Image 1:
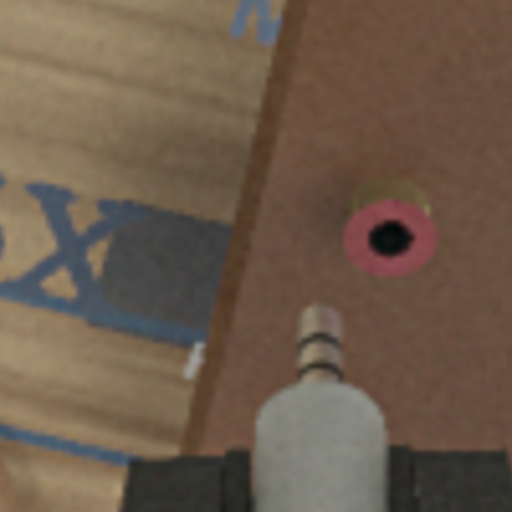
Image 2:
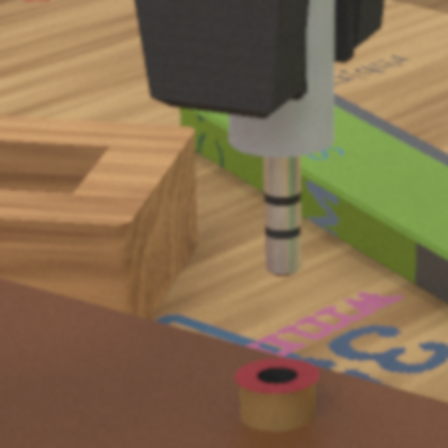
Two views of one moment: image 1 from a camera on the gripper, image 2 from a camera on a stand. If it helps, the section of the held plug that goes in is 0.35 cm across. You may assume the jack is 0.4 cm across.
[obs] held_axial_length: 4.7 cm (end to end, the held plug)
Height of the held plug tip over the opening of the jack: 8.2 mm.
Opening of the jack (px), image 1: (390, 238)
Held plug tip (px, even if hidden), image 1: (319, 317)
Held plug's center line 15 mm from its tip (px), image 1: (320, 439)
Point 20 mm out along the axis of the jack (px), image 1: (401, 391)
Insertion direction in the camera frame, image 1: [0.06, -0.60, 0.80]
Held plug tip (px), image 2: (283, 272)
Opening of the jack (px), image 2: (277, 375)
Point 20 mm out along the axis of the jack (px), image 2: (274, 185)
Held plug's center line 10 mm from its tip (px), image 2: (282, 178)
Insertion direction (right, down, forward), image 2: [-0.06, 0.94, 0.34]
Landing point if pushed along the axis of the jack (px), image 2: (284, 347)
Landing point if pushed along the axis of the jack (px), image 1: (318, 258)

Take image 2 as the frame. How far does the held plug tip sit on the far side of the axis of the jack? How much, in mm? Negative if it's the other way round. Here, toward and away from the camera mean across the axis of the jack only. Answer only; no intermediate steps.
6.5
